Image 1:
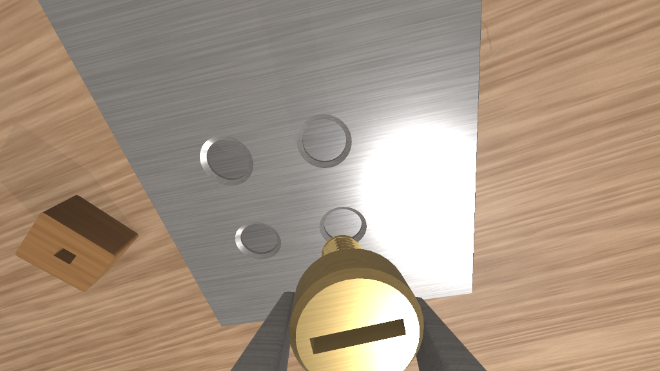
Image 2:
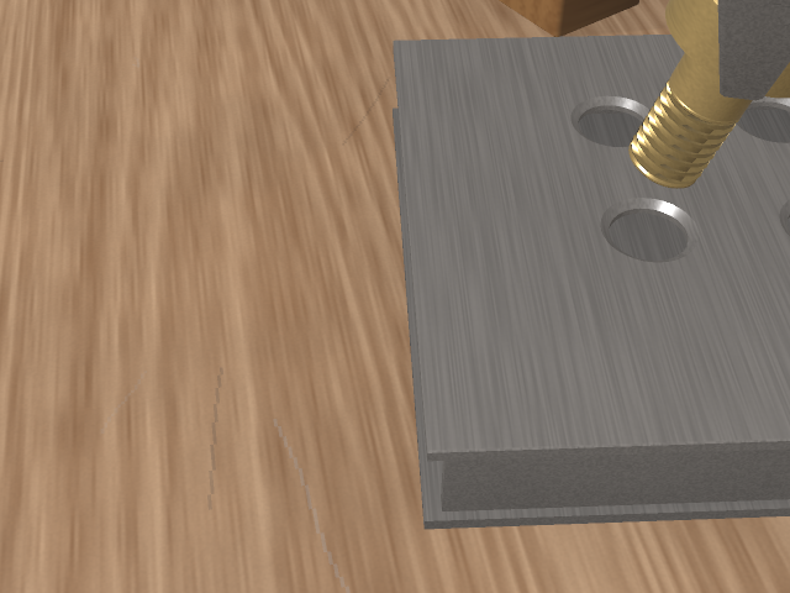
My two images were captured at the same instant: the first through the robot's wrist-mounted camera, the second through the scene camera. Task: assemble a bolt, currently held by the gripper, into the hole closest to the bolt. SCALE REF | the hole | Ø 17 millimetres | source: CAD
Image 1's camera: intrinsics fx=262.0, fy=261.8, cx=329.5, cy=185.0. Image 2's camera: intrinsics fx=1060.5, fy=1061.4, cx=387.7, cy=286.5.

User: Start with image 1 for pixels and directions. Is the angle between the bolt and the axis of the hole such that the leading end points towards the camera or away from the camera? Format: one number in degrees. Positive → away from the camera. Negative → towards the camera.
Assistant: 16

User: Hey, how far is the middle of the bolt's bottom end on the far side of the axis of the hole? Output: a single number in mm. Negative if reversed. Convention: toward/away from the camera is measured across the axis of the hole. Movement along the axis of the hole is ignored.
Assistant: 0.3
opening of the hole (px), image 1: (342, 227)
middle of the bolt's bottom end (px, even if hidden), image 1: (341, 253)
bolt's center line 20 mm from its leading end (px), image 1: (347, 280)
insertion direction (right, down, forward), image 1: [0.01, -0.43, 0.91]
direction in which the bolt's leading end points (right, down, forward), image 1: [-0.03, -0.15, 0.99]
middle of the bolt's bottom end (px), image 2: (662, 162)
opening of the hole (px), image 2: (649, 229)
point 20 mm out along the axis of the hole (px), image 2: (666, 155)
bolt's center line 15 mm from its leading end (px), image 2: (697, 108)
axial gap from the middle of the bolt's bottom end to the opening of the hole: 17.3 mm
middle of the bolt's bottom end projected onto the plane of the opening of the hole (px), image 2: (647, 226)
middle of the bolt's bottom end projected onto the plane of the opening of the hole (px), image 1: (340, 228)

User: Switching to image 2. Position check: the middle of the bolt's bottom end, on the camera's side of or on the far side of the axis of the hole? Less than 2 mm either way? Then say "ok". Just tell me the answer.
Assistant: ok

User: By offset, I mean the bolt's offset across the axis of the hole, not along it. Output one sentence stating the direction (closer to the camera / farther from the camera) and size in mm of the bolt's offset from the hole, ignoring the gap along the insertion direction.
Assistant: The bolt is 0.9 mm farther from the camera.
